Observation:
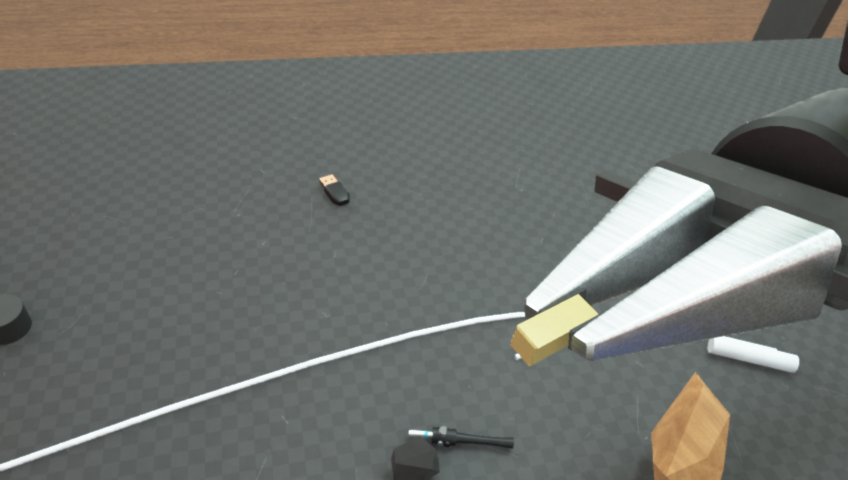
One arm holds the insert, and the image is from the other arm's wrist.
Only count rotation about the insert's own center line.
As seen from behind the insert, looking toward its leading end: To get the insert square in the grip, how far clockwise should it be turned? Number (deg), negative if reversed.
+19

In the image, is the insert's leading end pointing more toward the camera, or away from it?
toward
